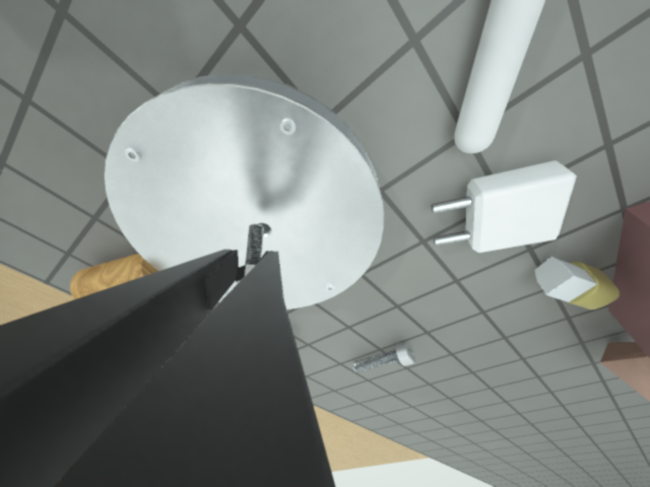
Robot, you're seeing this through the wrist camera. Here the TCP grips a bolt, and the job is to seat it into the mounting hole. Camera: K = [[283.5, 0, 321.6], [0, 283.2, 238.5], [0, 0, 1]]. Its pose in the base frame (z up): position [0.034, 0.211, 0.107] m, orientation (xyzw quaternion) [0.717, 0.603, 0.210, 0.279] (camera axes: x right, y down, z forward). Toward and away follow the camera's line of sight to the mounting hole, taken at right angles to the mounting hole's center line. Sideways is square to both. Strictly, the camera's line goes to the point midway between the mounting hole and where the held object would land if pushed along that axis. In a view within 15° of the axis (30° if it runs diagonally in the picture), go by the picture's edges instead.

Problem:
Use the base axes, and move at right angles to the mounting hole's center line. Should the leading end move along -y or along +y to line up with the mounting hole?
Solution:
-y

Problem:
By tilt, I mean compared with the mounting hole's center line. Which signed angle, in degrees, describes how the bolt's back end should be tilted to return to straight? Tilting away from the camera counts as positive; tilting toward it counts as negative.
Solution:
-22°

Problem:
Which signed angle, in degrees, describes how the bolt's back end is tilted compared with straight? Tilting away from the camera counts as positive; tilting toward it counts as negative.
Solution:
+22°

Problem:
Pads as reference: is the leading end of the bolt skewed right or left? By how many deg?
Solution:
left, 3 degrees

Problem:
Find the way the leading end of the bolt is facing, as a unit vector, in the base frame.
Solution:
[-0.42, 0.03, -0.91]

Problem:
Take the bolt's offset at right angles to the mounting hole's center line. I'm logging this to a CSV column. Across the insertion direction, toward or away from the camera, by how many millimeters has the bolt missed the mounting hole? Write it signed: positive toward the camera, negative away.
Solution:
6.8

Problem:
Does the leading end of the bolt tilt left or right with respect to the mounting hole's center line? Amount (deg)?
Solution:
left, 11 degrees

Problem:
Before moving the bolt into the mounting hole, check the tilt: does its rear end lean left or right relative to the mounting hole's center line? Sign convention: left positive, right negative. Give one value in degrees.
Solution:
-11

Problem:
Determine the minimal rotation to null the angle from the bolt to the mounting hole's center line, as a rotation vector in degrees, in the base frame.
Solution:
[-2, -25, 0]

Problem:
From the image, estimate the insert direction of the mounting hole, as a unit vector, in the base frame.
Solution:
[0.00, 0.00, -1.00]
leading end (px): (256, 226)
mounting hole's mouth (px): (263, 229)
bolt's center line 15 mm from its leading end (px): (253, 263)
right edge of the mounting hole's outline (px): (270, 232)
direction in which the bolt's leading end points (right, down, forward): [-0.01, -0.91, 0.41]
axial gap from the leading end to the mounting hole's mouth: 7.4 mm
